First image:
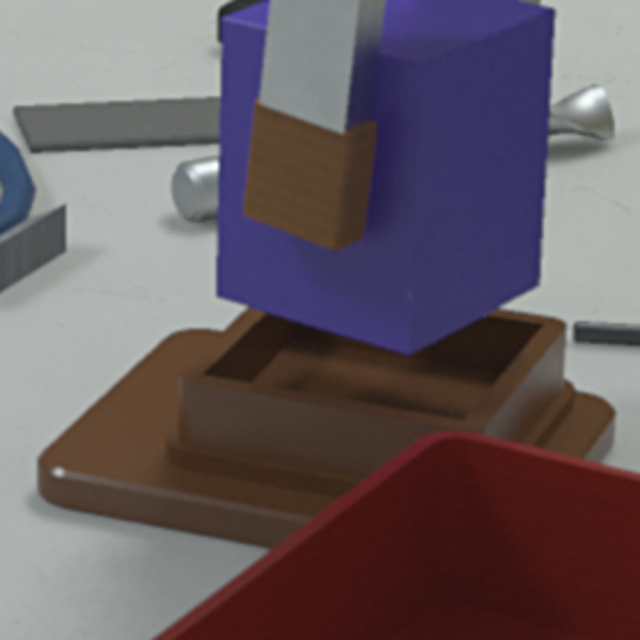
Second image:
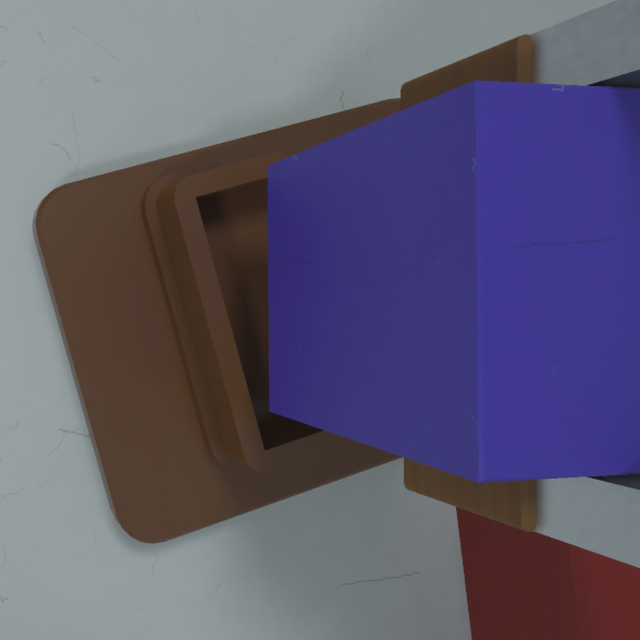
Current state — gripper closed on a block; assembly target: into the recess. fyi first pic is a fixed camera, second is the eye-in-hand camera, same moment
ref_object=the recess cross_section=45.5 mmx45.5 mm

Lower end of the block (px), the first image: (378, 292)
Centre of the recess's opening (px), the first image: (375, 348)
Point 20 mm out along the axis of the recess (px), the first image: (380, 239)
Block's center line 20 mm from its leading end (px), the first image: (382, 181)
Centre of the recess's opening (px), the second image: (347, 288)
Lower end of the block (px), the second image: (379, 288)
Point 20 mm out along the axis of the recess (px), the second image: (415, 286)
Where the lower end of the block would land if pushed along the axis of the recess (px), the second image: (347, 288)
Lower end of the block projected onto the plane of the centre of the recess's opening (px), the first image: (375, 349)
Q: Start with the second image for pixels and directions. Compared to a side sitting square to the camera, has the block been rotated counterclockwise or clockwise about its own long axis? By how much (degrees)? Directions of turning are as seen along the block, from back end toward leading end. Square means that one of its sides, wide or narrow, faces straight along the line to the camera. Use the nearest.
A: 1° clockwise
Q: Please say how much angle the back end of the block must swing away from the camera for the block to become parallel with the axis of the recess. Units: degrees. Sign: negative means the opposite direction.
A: 0
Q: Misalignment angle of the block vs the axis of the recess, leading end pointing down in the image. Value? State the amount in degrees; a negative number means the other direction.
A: 0
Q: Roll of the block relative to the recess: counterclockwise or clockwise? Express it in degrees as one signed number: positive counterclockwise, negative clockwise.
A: -16
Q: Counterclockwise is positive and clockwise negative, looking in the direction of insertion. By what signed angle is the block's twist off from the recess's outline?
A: -16°
